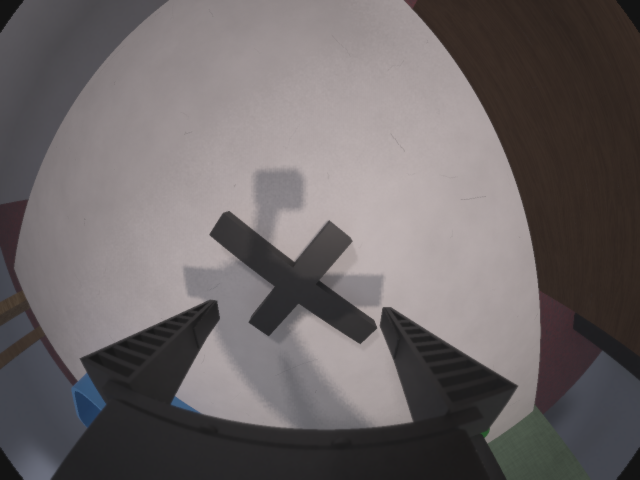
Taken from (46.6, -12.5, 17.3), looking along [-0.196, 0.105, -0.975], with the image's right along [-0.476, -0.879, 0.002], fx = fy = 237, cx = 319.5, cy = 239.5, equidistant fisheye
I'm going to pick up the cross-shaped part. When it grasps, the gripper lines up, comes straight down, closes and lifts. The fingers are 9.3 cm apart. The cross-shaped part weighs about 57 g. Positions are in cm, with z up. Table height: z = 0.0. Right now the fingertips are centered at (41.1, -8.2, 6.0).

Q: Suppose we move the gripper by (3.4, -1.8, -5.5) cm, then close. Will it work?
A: No.

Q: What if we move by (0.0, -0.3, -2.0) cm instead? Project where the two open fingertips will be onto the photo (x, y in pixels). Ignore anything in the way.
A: (233, 293) and (378, 298)

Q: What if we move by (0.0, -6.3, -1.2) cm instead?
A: (313, 255) and (462, 257)

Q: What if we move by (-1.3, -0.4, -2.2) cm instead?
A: (247, 307) and (386, 311)

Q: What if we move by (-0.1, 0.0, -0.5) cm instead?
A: (223, 307) and (379, 313)
